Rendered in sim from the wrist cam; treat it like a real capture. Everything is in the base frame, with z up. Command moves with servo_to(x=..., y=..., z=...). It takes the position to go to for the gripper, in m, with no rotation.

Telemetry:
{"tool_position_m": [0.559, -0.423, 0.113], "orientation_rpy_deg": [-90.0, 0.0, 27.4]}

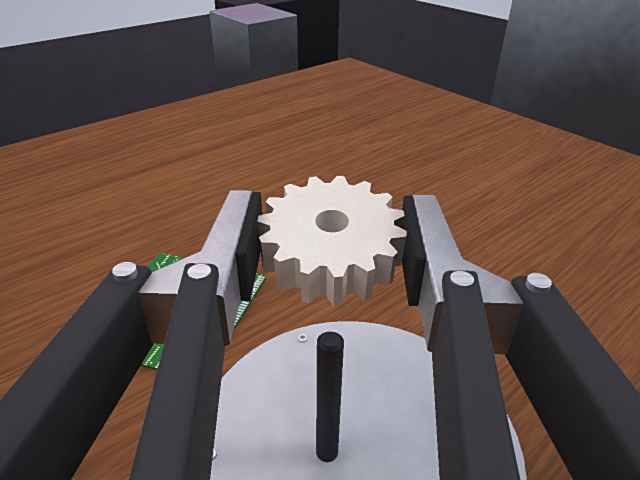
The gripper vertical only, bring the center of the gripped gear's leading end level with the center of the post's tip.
servo_to(x=0.559, y=-0.423, z=0.082)
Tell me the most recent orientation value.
[-90.0, 0.0, 27.4]
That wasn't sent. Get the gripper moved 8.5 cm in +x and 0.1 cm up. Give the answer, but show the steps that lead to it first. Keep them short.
Now at [0.559, -0.423, 0.113]
Move by [0.085, 0.000, 0.001]
x: 0.559 + 0.085 = 0.644
y: -0.423 + 0.000 = -0.423
z: 0.113 + 0.001 = 0.114
Answer: servo_to(x=0.644, y=-0.423, z=0.114)
